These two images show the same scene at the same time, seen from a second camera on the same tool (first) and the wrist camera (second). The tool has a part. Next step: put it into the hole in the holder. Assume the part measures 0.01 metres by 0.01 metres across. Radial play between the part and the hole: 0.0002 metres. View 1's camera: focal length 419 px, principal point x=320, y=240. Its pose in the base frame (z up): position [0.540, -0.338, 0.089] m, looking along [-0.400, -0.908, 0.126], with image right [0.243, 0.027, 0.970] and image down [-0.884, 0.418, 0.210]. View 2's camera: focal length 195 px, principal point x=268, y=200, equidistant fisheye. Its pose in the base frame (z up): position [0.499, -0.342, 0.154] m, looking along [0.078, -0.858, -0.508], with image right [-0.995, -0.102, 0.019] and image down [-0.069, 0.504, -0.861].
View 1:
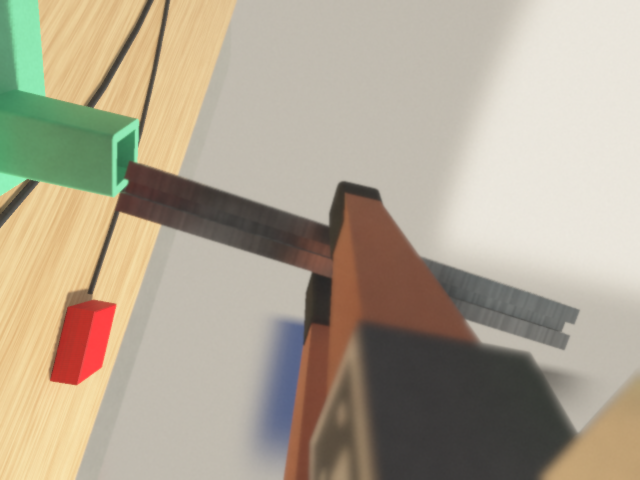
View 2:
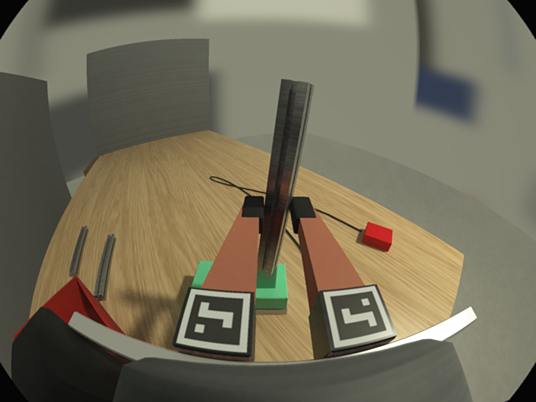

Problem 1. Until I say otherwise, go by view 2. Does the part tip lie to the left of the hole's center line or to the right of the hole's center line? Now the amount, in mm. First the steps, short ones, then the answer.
Leading end at x=266, y=267, hole at x=266, y=258
Gap along the axis ≈ 6.1 mm
Pushed straight in, it lands at x=266, y=273
Its miss has a component of 0.0 px left
Scale that way ≈ 1.5 px/mm
Offset = 0.0 / 1.5 = 0.0 mm
Answer: 0.0 mm
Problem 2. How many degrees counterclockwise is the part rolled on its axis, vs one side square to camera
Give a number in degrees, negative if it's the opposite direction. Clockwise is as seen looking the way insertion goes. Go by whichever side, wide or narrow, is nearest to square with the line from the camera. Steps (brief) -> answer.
Across its leading end, its midline runs from x=259, y=264 to x=273, y=270
Square to the camera, that would run from x=258, y=266 to x=274, y=268
So it's rolled about 17° clockwise
Answer: -17
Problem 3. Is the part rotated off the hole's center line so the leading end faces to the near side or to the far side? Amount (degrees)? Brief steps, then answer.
If it were straight, the part would be seen about 40° from end-on
It's seen about 39° from end-on
Its back end leans 40 - 39 = 1° to the near side, so its leading end points to the far side
Answer: 1° to the far side
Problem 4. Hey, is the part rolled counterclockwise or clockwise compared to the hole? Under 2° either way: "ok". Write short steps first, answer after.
Across its leading end, its midline runs from x=259, y=264 to x=273, y=270
Matched to the hole, that would run from x=258, y=266 to x=274, y=268
So it's rolled about 25° clockwise
Answer: clockwise
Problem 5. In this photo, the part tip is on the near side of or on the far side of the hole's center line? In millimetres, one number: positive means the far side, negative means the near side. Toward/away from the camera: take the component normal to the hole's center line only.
-13.6
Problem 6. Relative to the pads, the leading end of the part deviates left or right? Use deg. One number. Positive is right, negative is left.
-6
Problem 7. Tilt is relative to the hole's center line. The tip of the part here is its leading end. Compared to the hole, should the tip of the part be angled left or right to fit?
Right.
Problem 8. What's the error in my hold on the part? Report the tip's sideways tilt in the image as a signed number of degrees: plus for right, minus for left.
-6°
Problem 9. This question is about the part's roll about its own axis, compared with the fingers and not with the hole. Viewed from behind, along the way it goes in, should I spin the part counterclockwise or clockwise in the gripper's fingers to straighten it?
counterclockwise
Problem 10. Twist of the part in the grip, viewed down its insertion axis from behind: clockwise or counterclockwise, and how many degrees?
Clockwise 25°
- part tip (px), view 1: x=130, y=186
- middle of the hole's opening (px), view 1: x=126, y=157
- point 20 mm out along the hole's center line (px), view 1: x=213, y=177
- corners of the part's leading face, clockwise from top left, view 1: x=129, y=160, x=144, y=164, x=131, y=208, x=114, y=210
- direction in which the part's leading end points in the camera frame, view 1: [-0.94, -0.31, -0.15]
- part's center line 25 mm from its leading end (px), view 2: x=272, y=238
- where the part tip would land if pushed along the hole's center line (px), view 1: x=99, y=179
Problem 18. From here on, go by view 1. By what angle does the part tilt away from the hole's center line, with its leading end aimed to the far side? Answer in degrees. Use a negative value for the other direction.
-1
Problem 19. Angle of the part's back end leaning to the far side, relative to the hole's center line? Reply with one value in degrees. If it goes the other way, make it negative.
1
